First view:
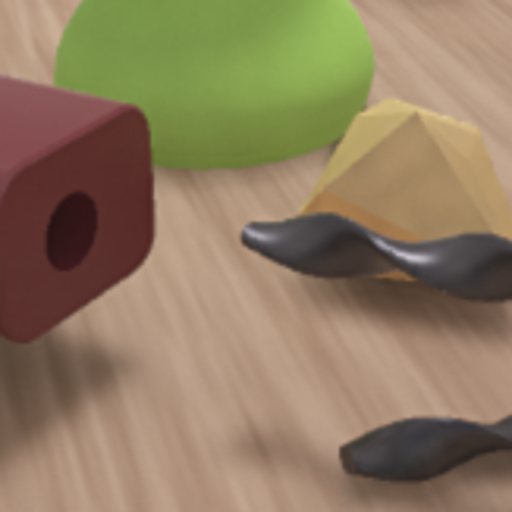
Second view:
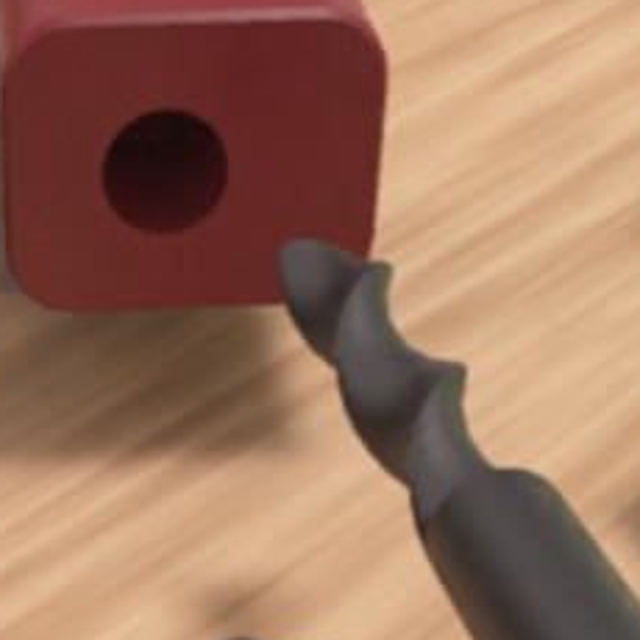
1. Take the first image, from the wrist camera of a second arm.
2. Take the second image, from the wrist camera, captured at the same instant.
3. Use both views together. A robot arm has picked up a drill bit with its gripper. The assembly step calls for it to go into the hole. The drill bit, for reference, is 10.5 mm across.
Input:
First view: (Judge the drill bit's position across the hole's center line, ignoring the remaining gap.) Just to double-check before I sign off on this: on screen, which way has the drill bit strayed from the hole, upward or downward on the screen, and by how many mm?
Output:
Upward, 8 mm

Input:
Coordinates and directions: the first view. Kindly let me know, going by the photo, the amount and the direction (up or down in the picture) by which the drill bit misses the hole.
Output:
Up, 8 mm

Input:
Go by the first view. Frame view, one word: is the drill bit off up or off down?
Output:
up

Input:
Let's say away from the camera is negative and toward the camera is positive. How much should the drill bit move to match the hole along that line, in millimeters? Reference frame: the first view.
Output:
+11 mm

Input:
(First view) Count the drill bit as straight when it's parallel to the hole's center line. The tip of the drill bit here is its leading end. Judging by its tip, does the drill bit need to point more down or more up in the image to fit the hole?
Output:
up

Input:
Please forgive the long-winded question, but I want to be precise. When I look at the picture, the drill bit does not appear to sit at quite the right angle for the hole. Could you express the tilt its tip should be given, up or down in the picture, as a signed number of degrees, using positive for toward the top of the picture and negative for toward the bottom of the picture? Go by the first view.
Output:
+7°
